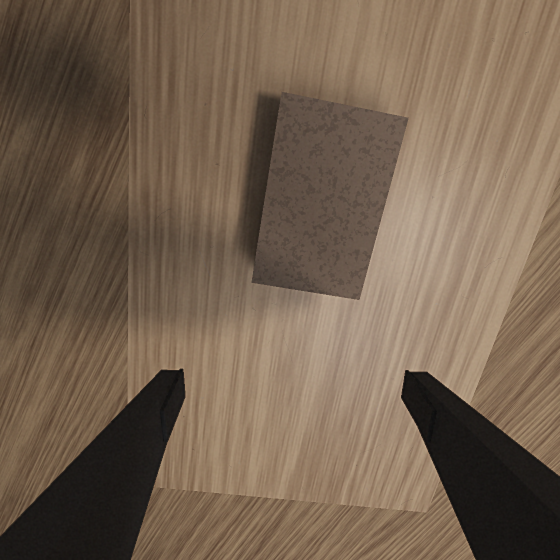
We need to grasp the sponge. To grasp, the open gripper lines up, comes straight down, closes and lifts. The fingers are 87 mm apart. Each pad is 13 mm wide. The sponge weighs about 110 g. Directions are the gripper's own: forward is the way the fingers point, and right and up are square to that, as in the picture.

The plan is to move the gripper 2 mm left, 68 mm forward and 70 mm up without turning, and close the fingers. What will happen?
A finger hits the sponge on the way in.

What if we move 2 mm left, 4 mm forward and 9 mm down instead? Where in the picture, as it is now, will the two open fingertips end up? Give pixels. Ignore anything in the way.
(183, 394) and (391, 395)

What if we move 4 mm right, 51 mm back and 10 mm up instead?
(143, 477) and (501, 477)

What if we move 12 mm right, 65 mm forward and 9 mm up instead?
(233, 300) and (382, 302)

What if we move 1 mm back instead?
(183, 384) and (403, 385)
